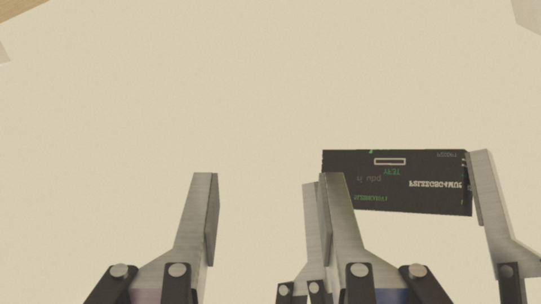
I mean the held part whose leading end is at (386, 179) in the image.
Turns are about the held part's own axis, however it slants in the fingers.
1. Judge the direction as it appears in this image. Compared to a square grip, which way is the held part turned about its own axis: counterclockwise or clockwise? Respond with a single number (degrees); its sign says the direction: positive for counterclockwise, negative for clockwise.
-12
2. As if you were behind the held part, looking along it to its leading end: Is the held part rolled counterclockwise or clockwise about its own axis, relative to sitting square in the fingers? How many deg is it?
12° counterclockwise
